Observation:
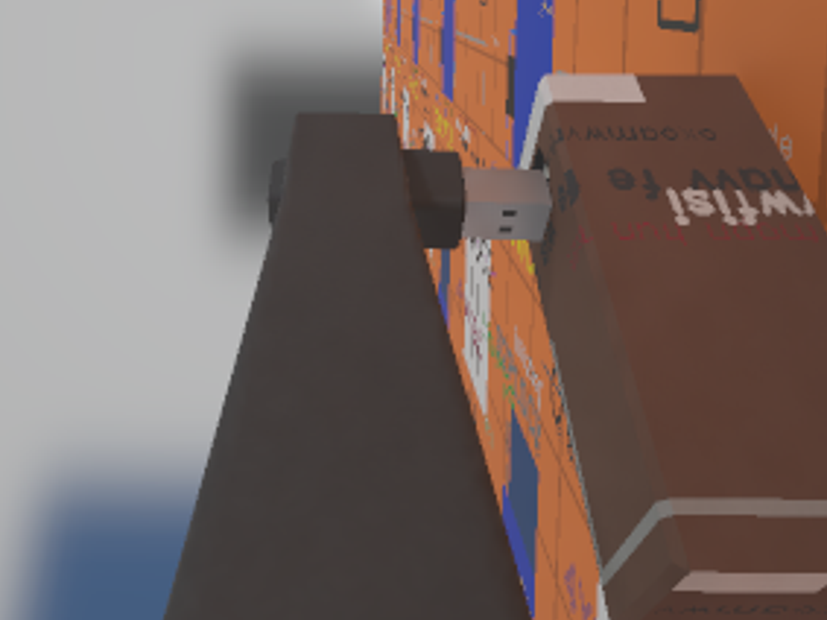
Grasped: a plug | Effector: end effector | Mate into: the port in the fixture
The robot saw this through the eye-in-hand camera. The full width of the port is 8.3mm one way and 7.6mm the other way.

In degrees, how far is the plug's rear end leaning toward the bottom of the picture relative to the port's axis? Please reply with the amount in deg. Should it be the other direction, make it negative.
-1
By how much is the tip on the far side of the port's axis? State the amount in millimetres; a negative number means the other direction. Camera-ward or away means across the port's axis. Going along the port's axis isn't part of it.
-2.9
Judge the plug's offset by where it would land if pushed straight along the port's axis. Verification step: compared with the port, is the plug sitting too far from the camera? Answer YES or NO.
NO
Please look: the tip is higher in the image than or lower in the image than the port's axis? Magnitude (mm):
Lower, 3.4 mm
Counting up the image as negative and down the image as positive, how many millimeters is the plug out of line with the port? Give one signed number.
+3.4 mm
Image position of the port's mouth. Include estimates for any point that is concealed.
(539, 178)
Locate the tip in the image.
(544, 202)
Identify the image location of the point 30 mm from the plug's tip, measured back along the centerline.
(332, 196)
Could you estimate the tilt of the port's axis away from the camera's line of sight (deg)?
75°
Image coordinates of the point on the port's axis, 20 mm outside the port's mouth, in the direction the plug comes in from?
(402, 177)
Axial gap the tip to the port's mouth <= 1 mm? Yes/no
Yes
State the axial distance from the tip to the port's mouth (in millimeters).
0.2 mm
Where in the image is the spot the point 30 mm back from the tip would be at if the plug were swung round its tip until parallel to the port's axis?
(332, 200)
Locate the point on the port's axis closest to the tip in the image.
(537, 178)
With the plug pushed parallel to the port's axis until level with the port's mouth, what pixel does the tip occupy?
(545, 202)
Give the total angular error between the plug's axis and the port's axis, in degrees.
1°
